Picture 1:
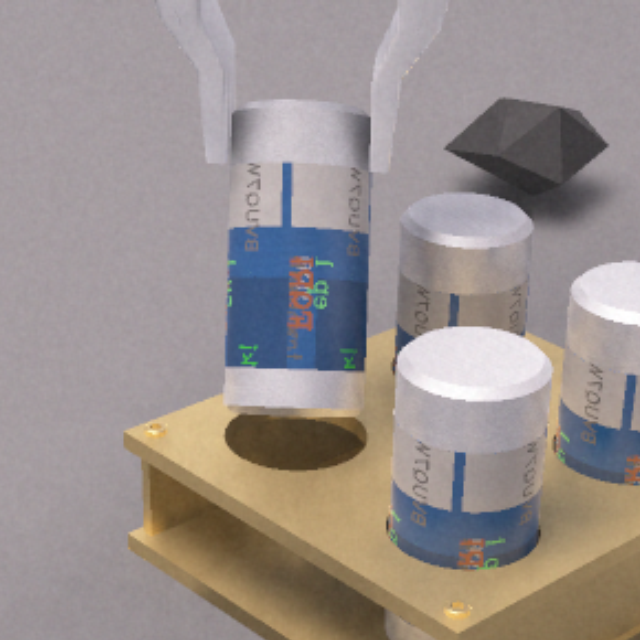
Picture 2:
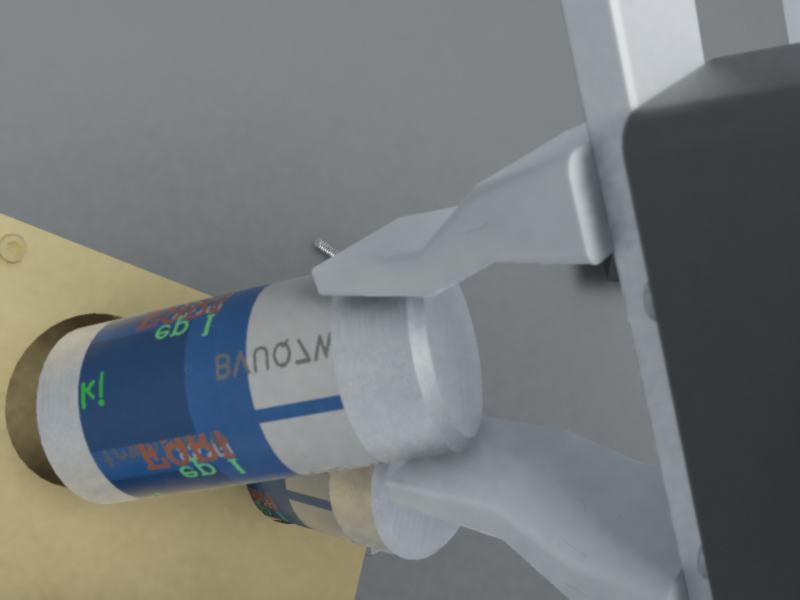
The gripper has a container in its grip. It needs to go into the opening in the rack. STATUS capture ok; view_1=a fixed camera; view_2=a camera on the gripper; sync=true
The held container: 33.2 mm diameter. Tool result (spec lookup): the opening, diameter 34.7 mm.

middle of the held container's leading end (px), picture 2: [94, 415]
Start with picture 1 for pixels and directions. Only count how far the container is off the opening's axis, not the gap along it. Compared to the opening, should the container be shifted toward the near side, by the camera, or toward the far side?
Toward the far side, 4 mm.
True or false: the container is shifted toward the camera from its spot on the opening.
True
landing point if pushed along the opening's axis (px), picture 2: [75, 410]
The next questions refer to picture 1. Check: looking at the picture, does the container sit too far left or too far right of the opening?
Too far left
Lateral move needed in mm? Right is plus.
1 mm
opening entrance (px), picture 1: [296, 435]
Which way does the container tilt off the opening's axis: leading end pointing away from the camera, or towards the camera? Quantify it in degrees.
towards, 27.2 degrees
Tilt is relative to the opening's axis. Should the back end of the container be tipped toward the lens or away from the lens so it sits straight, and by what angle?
Toward the lens, 27.2°
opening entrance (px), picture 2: [95, 400]
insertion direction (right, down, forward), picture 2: [-0.73, -0.02, 0.68]
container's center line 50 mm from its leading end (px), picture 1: [300, 202]
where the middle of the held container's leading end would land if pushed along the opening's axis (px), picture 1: [293, 443]
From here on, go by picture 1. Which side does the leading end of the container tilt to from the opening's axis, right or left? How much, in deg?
left, 1.0 degrees
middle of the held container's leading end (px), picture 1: [293, 415]
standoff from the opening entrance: 8 mm
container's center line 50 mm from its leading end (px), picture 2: [334, 369]
